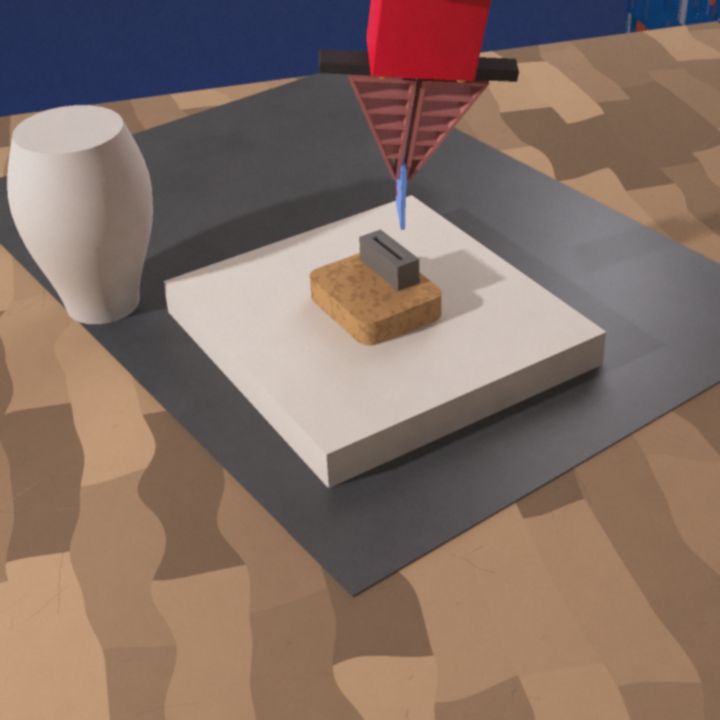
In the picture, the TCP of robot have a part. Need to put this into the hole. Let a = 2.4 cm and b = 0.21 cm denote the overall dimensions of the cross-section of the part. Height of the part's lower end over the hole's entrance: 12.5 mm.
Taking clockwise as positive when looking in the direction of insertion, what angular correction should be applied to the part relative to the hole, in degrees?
-28°
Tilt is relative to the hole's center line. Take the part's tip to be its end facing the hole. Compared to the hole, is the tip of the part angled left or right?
Left.
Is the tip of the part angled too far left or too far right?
Too far left
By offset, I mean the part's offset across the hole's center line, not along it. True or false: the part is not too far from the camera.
False
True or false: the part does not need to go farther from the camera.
True
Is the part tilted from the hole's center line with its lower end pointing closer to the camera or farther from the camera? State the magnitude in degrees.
0 deg
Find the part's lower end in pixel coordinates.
(400, 217)
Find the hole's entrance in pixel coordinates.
(388, 247)
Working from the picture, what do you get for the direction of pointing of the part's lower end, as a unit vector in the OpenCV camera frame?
[0.00, 0.80, 0.59]
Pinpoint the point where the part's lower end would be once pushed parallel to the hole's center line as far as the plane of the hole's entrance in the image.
(400, 239)
